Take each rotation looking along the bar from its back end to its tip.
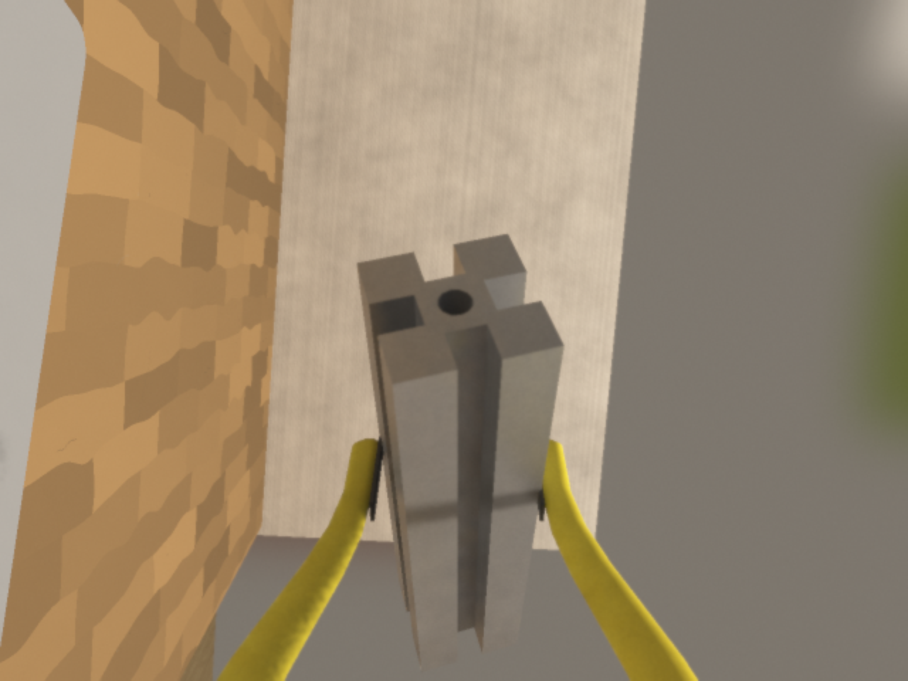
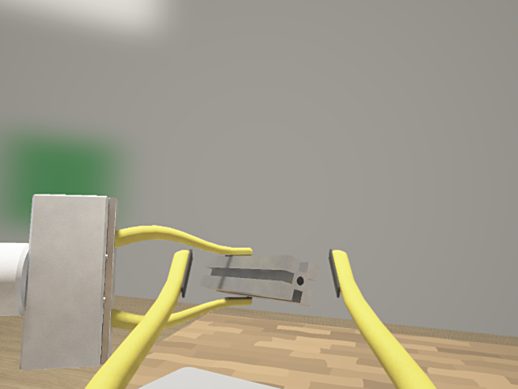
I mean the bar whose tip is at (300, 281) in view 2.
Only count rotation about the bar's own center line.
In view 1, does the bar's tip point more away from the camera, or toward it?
away
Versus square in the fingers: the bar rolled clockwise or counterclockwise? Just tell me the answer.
counterclockwise
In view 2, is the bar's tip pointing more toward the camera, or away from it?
toward
